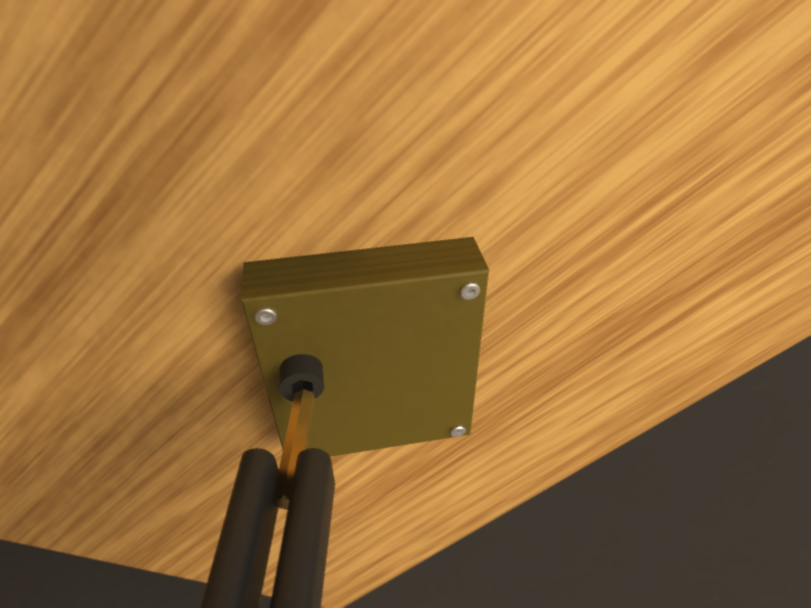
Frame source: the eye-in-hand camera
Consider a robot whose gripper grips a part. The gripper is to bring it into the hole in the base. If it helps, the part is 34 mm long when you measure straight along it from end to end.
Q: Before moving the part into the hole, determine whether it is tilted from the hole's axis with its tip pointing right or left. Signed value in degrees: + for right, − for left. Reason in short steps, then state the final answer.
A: Tip at (305, 395)
30 mm back along its center line: (287, 490)
If it were straight, that would be at (309, 489)
The difference has a component of 22.8 px left
At about 4.17 px/mm, that's 22.8 / 4.17 = 5.5 mm
Its back end leans asin(5.5 / 30) = 11° that way, so its tip points right
So: 11

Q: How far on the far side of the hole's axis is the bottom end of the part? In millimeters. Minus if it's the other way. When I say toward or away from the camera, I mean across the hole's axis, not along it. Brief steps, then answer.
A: Tip at (305, 395), hole at (302, 388)
Gap along the axis ≈ 0.6 mm
Pushed straight in, it lands at (305, 393)
Its miss has a component of 5.8 px away from the camera
Scale that way ≈ 2.3 px/mm
Offset = 5.8 / 2.3 = 2.5 mm
So: 2.5

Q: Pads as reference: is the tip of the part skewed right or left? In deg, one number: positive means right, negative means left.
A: 0

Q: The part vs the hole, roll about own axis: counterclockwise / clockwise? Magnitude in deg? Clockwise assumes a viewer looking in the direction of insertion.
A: 0°
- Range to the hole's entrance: 16.0 cm
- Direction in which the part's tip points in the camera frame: [0.01, -0.65, 0.76]
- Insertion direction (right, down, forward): [-0.17, -0.65, 0.74]
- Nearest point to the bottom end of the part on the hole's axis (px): (302, 389)
